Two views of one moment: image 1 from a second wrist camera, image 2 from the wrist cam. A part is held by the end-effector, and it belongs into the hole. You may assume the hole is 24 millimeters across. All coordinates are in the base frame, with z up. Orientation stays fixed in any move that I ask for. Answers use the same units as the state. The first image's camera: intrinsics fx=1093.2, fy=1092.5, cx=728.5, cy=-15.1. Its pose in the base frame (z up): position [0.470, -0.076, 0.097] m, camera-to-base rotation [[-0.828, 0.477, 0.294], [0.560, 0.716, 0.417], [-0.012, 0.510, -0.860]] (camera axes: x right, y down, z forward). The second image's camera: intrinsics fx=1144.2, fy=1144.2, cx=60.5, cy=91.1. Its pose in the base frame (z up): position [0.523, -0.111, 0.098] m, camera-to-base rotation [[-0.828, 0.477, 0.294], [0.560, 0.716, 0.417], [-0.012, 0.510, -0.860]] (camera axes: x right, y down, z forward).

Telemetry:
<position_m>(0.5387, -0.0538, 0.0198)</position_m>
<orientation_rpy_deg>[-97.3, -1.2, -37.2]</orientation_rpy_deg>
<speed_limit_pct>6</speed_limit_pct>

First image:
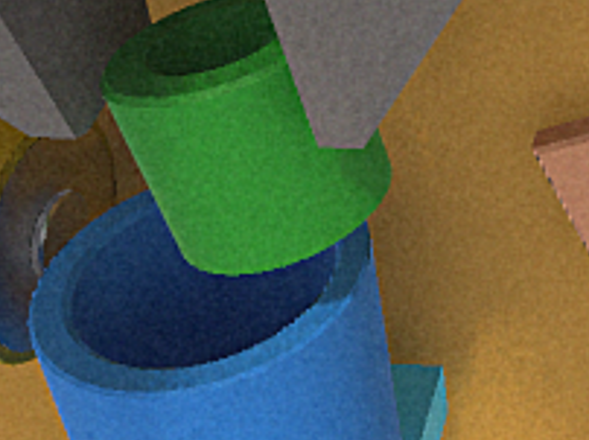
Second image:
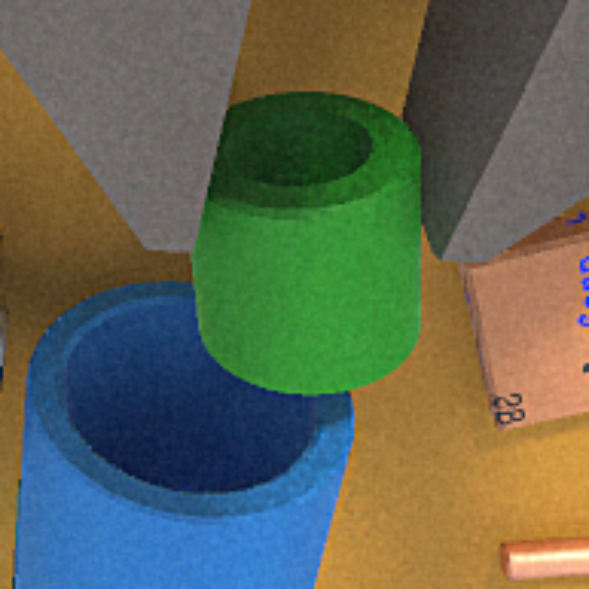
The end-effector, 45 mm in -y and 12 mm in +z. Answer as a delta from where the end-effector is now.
(0.0000, -0.0450, 0.0120)

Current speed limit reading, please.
6%
